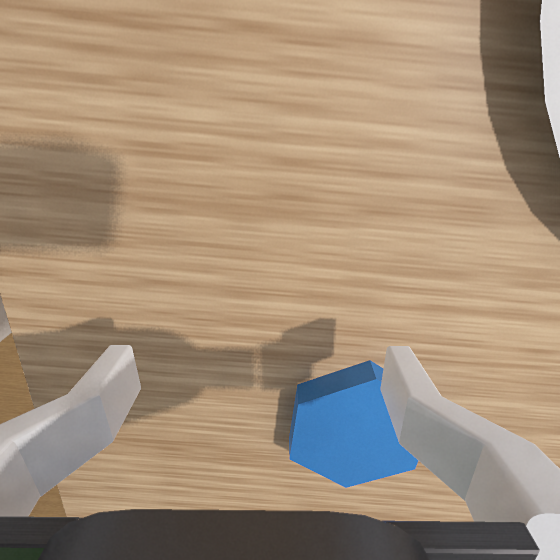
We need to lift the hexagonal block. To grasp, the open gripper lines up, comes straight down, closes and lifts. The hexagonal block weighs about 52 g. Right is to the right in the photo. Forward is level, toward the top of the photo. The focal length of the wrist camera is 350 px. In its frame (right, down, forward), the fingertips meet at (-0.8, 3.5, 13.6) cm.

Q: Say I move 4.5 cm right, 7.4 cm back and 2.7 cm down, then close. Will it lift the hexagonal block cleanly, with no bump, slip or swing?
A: Yes.

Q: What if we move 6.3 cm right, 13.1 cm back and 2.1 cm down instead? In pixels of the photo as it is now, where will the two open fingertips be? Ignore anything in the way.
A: (291, 517) and (451, 519)
